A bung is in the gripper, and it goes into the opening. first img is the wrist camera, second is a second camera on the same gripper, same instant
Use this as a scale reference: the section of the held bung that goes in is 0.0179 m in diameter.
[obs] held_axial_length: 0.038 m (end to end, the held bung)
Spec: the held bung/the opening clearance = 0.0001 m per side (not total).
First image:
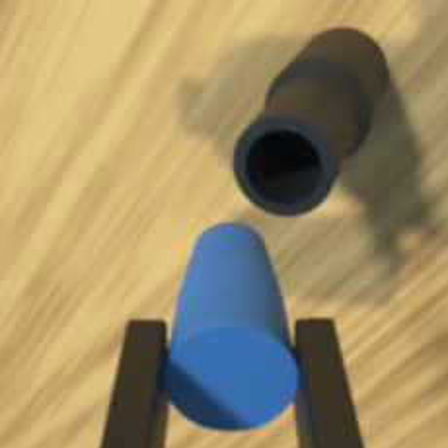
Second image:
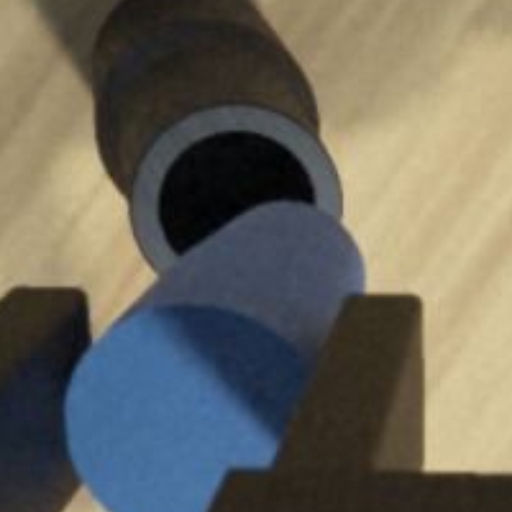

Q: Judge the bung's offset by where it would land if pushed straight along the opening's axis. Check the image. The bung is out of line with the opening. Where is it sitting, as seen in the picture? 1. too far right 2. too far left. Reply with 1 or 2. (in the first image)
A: 2

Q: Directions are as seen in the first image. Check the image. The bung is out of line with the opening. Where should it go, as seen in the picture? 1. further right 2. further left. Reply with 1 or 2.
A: 1

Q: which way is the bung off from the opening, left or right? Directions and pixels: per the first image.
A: left

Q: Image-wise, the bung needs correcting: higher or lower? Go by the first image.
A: Higher

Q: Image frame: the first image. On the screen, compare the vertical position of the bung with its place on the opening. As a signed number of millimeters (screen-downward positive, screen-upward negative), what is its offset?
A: +3 mm

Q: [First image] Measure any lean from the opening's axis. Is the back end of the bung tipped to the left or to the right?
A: right

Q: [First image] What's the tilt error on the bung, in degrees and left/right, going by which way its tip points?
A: 17° left

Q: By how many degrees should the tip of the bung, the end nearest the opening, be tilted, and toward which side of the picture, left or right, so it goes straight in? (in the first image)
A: 17° to the right
